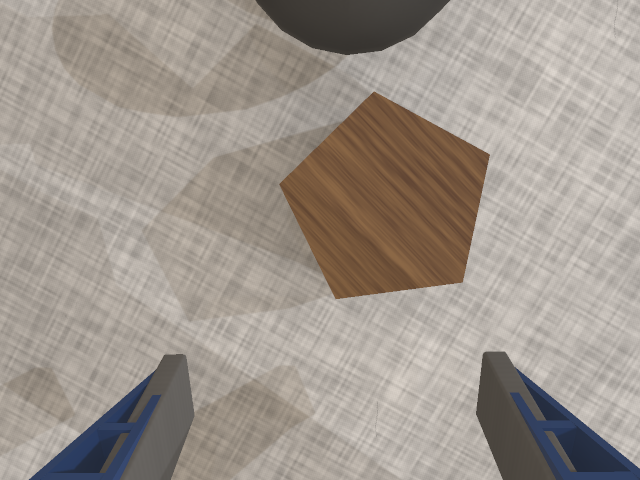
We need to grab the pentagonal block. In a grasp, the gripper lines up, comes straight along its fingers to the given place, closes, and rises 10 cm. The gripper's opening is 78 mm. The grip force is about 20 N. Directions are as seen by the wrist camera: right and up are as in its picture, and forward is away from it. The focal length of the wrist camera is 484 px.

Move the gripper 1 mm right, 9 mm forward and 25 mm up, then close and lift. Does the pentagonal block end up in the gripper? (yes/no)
yes

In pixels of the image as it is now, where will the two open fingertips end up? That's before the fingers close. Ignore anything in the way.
[203, 292] and [473, 289]
